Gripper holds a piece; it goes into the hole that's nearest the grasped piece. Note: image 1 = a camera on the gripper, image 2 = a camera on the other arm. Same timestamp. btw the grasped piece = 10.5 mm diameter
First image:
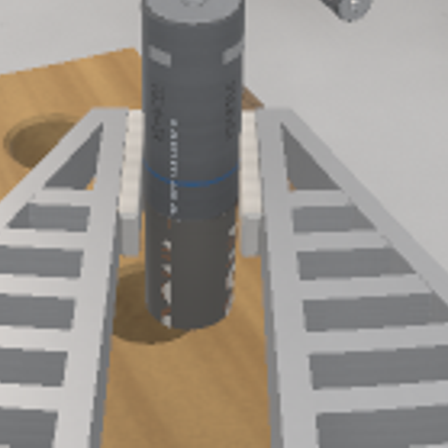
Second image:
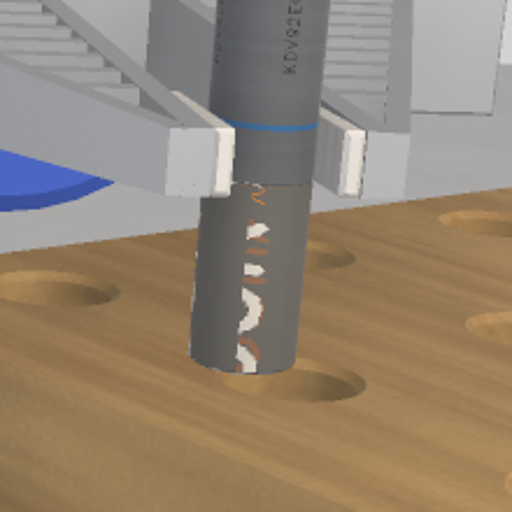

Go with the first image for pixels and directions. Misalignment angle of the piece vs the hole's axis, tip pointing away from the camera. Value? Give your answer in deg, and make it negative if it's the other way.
0
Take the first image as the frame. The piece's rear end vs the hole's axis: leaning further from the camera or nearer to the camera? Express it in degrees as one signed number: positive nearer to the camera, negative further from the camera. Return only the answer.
0
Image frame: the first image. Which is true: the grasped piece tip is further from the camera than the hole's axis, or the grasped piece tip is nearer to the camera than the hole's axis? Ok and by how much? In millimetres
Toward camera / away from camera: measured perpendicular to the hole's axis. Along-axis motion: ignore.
1.4 mm nearer
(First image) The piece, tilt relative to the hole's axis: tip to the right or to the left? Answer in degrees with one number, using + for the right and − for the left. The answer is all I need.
0
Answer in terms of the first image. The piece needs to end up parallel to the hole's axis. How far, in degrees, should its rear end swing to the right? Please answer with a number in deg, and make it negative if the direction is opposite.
0
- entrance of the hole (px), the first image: (150, 301)
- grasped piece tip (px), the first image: (189, 301)
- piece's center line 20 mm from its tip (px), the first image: (191, 181)
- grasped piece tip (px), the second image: (241, 360)
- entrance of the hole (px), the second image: (290, 378)
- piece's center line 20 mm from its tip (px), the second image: (259, 157)
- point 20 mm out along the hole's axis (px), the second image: (310, 176)
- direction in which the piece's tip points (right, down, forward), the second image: [-0.08, 0.94, 0.34]
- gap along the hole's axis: 1.5 mm
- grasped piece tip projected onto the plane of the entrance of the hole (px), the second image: (240, 375)
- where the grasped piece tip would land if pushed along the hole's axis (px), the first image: (189, 309)
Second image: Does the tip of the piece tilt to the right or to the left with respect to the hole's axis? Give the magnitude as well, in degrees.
0°
